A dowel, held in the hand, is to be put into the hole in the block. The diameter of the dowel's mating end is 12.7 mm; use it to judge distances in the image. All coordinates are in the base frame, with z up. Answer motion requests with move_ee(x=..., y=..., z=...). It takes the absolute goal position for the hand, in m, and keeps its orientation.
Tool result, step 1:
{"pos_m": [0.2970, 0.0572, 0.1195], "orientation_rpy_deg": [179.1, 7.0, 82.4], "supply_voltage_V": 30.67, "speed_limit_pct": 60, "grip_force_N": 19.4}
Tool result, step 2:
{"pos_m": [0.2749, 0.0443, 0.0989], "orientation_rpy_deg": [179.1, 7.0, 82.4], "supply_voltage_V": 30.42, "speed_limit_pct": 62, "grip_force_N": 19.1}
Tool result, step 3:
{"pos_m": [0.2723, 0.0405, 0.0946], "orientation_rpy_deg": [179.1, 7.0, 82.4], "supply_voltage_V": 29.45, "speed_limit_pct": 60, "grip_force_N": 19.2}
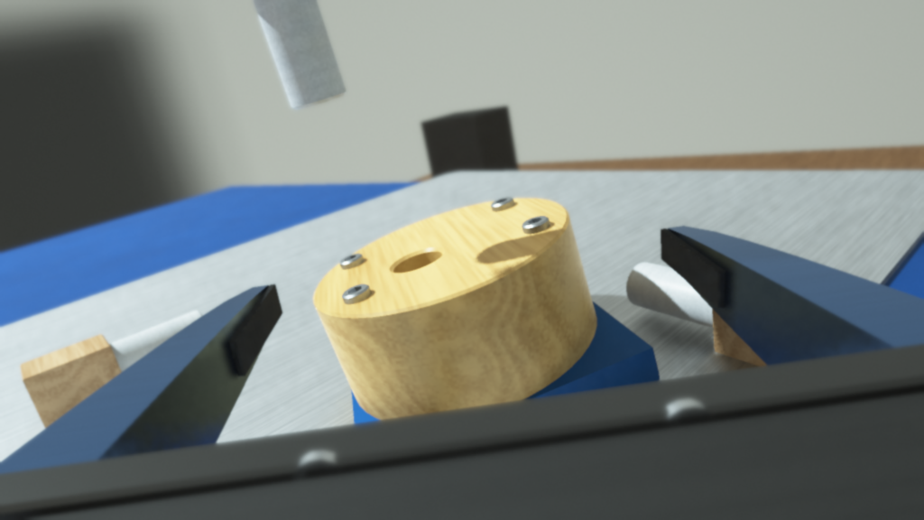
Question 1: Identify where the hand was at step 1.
[0.2970, 0.0572, 0.1195]
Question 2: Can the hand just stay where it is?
move_ee(x=0.2723, y=0.0405, z=0.0946)
